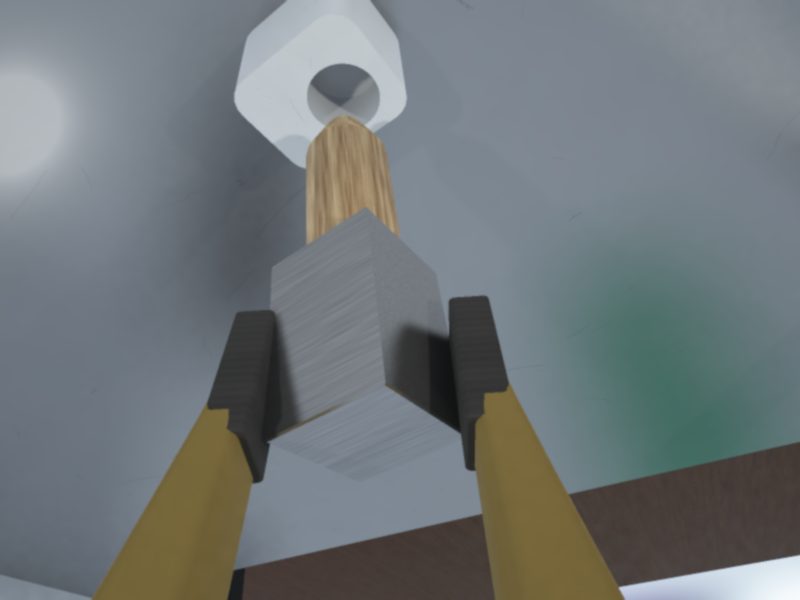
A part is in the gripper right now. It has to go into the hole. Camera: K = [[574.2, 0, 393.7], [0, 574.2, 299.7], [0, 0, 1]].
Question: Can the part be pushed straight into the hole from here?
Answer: No. Swing the part's tail end 2 degrees left, pivoting on its tip. Move the part 1.4 mm towards the camera. Then guide it straight in.
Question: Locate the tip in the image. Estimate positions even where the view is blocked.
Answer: x=344, y=132
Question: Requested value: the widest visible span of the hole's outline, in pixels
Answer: 73
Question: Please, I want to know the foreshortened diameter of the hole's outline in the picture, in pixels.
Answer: 66
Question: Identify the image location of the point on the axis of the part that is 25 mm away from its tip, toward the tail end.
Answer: x=348, y=175
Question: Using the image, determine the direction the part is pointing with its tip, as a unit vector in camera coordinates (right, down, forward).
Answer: [-0.10, -0.76, 0.64]
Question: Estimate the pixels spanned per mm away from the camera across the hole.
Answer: 2.4
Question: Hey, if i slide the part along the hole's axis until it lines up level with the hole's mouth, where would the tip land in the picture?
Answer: x=344, y=101
